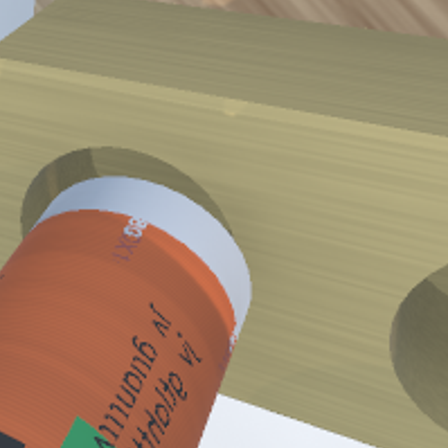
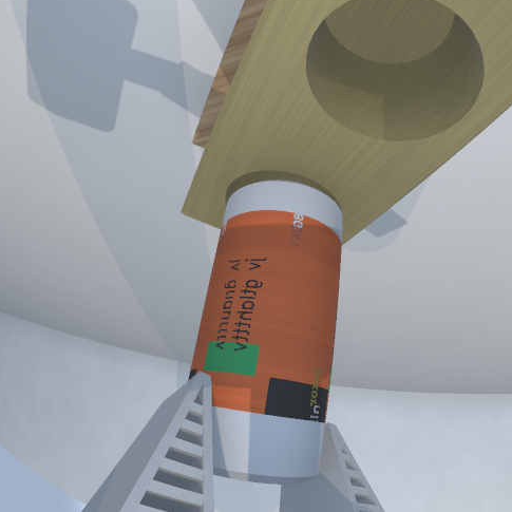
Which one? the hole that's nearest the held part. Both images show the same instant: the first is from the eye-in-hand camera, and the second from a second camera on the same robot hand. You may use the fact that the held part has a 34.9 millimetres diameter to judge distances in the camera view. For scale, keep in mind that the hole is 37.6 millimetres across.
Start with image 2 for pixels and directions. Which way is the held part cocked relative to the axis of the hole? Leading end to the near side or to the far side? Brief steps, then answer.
If it were straight, the held part would be seen about 55° from end-on
It's seen about 58° from end-on
Its rear end leans 58 - 55 = 3° to the far side, so its leading end points to the near side
Answer: Near side
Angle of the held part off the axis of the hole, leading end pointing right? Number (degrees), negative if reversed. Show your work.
Leading end at (285, 210)
50 mm back along its center line: (260, 379)
If it were straight, that would be at (245, 375)
The difference has a component of 15.4 px right
At about 4.03 px/mm, that's 15.4 / 4.03 = 3.8 mm
Its rear end leans asin(3.8 / 50) = 4° that way, so its leading end points left
Answer: -4
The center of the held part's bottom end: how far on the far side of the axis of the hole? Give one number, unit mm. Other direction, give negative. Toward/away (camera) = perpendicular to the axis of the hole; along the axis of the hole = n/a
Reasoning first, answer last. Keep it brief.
Image 2: leading end at (285, 210), hole at (282, 210)
Image 1: leading end at (142, 260), hole at (122, 247)
Let g be the gap along the axis, d the offset away from image 2's camera, and s the offset to the right in image 2
s ≈ 0.7 mm
In image 2 it looks -0.1 mm out along the axis: 0.82 g + 0.57 d = -0.1
In image 1 it looks 3.9 mm across the axis (right is positive): -0.8 d + 0.6 s = 3.9
Solving: g = 2.9 mm, d = -4.4 mm
Answer: -4.4
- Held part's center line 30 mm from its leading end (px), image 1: (69, 392)
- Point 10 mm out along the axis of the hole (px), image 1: (101, 280)
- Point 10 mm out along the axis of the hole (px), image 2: (276, 237)
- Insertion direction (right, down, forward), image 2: [0.23, -0.82, 0.52]
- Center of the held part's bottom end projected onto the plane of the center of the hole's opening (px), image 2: (286, 203)
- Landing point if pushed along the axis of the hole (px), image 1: (147, 251)
